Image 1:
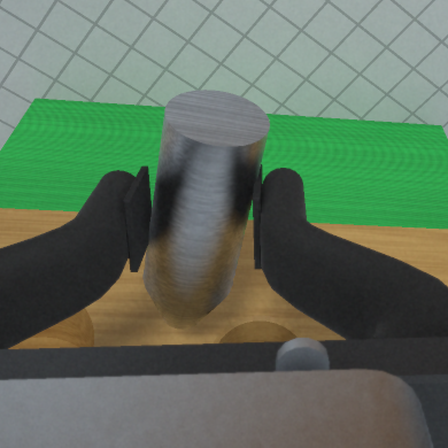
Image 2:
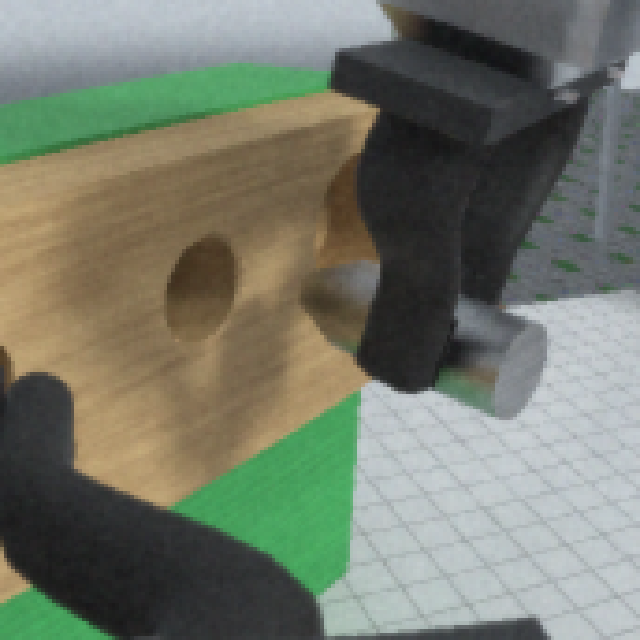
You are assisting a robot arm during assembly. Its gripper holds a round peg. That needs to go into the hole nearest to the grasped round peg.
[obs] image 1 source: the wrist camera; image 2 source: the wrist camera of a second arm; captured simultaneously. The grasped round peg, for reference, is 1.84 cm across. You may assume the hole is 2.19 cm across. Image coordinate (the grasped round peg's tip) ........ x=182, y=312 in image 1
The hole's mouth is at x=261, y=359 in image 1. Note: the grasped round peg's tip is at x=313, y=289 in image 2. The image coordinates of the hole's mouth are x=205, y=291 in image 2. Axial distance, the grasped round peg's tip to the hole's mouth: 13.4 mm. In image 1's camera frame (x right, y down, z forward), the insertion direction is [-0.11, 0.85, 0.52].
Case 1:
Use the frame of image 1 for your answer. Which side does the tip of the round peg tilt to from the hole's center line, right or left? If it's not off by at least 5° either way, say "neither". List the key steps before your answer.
Tip at x=182, y=312
50 mm back along its center line: x=218, y=117
If it were straight, that would be at x=183, y=121
The difference has a component of 33.9 px right
At about 5.86 px/mm, that's 33.9 / 5.86 = 5.8 mm
Its back end leans asin(5.8 / 50) = 7° that way, so its tip points left
So: Left

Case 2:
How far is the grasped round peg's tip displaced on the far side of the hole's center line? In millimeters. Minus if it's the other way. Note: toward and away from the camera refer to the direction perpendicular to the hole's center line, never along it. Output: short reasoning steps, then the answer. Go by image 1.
Image 1: tip at x=182, y=312, hole at x=261, y=359
Image 2: tip at x=313, y=289, hole at x=205, y=291
Let g be the gap along the axis, d the offset away from image 1's camera, and s the offset to the right in image 1
s ≈ -18.1 mm
In image 1 it looks 7.4 mm out along the axis: 0.56 g + 0.83 d + 0.09 s = 7.4
In image 2 it looks -6.6 mm across the axis (down is positive): 0.89 d + 0.46 s = -6.6
Solving: g = 13.2 mm, d = 1.9 mm
So: 1.9

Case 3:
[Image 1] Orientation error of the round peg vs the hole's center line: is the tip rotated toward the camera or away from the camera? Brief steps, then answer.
Tip at x=182, y=312
50 mm back along its center line: x=218, y=117
If it were straight, that would be at x=183, y=121
The difference has a component of 7.5 px away from the camera
At about 3.27 px/mm, that's 7.5 / 3.27 = 2.3 mm
Its back end leans asin(2.3 / 50) = 3° that way, so its tip points toward the camera
So: Toward
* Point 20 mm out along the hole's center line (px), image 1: x=268, y=301
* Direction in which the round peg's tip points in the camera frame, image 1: [-0.22, 0.86, 0.46]
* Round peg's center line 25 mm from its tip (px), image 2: x=409, y=327
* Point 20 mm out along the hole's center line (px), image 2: x=285, y=314
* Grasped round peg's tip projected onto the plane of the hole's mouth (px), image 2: x=261, y=275
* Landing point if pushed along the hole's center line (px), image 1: x=182, y=350

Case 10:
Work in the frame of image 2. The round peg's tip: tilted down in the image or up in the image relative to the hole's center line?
Up

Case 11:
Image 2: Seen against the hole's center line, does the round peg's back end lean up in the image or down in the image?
Down

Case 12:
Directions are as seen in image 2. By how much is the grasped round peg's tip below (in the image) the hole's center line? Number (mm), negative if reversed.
-6.2

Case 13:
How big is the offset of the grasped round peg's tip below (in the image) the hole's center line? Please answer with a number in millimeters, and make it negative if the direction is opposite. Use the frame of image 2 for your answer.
-6.2
